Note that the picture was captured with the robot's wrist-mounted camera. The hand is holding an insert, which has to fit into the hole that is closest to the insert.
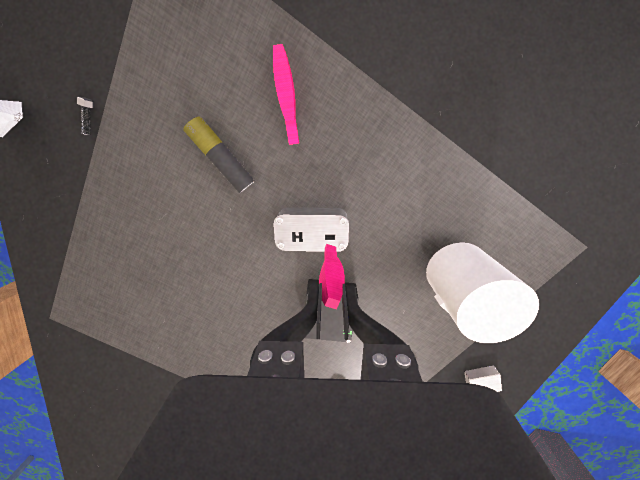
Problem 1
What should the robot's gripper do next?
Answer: Turn the insert 19 degrees counterclockwise, as seen from its back end. Shift the insert 3.4 mm to the far side. Then slide it straight in.
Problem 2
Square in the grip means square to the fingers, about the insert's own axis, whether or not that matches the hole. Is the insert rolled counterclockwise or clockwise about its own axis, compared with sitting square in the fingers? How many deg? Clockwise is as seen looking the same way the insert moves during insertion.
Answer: Unclear from this view: somewhere between 31 degrees clockwise and 3 degrees clockwise. A closer look or another angle would help.
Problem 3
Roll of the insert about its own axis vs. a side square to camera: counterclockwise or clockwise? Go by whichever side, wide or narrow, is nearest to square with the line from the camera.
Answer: clockwise
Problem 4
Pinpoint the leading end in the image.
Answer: [330, 247]
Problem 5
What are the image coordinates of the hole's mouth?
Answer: [330, 237]
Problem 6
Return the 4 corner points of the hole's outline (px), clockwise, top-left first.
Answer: [324, 234], [335, 234], [335, 240], [324, 240]
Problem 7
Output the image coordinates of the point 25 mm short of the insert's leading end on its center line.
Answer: [330, 263]
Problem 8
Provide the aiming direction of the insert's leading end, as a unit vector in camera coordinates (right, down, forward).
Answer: [0.02, -0.41, 0.91]
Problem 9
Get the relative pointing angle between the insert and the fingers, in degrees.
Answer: 2
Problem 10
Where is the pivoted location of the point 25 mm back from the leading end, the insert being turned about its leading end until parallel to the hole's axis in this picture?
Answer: [330, 262]
